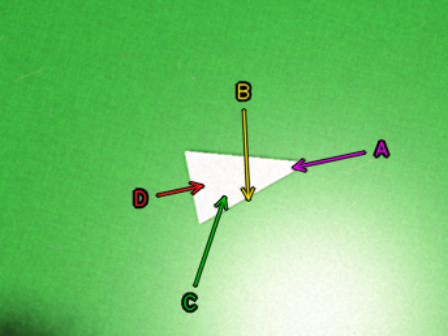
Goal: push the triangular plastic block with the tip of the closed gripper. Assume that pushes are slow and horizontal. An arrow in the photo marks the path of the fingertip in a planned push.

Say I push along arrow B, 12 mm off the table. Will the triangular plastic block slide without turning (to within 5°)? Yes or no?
No
